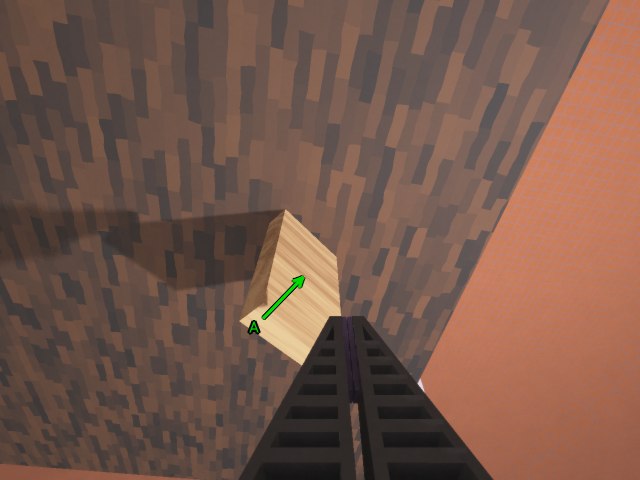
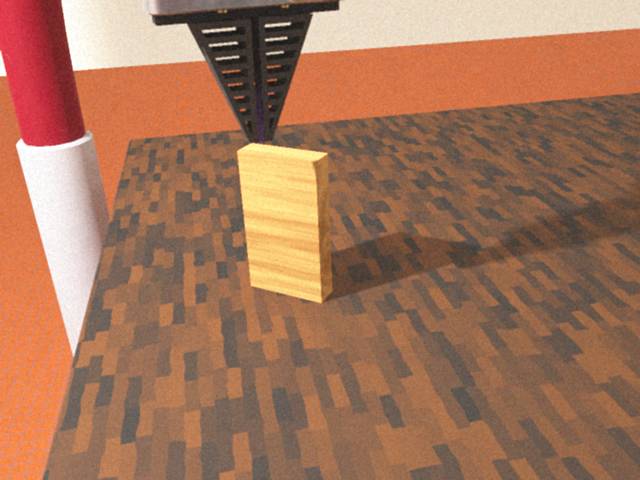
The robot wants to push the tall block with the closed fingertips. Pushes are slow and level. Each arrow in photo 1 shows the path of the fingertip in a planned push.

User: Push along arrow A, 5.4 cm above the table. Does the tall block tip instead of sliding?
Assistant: Yes.
